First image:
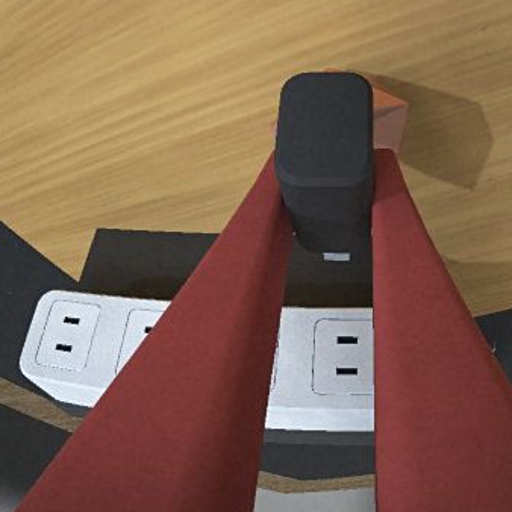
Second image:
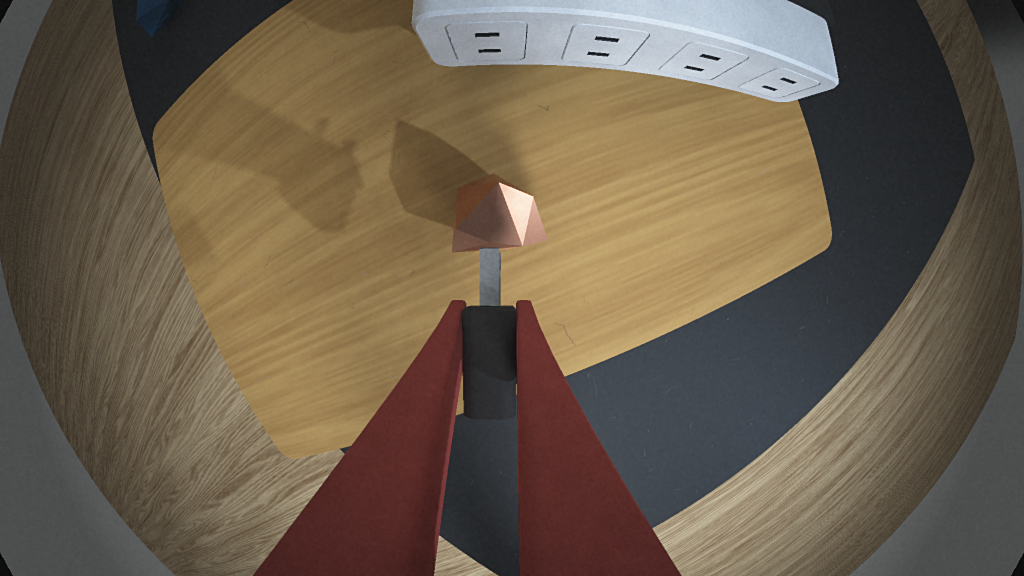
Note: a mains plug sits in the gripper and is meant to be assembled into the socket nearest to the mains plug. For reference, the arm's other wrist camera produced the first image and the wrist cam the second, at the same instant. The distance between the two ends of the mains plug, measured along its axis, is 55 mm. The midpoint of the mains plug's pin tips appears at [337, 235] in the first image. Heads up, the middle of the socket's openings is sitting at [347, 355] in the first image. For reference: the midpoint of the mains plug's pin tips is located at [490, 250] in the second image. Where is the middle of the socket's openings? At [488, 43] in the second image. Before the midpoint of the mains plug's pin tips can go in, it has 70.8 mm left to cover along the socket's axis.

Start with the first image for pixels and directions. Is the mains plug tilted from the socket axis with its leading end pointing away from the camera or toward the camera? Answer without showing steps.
Away

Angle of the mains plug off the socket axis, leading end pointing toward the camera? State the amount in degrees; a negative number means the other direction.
-13.8

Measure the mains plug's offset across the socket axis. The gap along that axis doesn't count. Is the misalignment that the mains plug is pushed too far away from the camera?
Yes
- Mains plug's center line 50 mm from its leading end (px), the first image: [326, 136]
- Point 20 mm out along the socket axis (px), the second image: [488, 96]
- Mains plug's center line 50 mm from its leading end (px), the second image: [490, 397]
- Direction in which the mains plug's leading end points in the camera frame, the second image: [0.00, -1.00, 0.02]
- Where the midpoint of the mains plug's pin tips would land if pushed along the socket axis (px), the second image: [490, 49]
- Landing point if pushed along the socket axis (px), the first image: [346, 342]

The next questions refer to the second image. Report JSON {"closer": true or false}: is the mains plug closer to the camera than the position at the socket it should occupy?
{"closer": false}

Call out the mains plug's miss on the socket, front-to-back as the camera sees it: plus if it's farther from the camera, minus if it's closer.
+5.4 mm

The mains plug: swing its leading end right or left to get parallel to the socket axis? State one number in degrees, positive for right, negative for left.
-1.3
